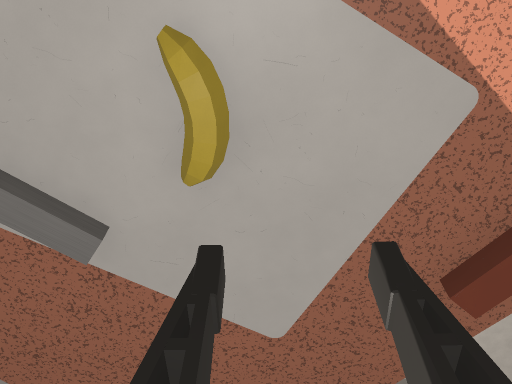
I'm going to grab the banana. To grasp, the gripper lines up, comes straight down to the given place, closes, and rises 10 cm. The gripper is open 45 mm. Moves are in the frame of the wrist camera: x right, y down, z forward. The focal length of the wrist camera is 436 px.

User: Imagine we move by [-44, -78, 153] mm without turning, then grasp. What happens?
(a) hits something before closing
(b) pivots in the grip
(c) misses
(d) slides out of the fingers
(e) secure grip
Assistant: e
